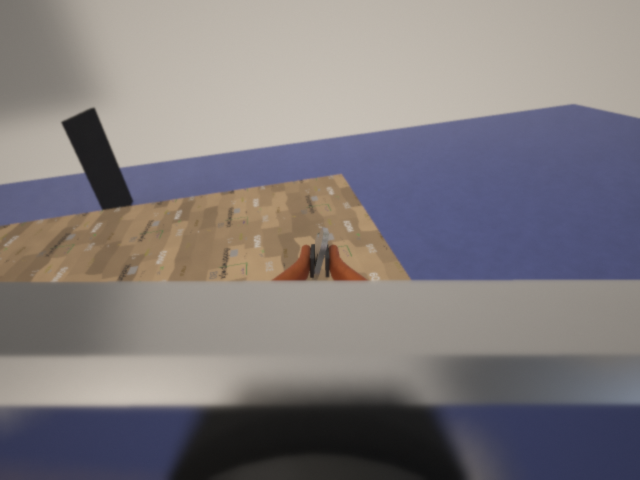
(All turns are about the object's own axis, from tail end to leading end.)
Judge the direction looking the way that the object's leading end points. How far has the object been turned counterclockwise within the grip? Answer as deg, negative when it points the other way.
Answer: -15
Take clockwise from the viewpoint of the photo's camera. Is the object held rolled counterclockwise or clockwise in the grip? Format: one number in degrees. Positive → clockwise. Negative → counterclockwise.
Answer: +15
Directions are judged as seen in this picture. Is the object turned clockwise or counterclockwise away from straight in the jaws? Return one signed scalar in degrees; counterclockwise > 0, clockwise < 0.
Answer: -15
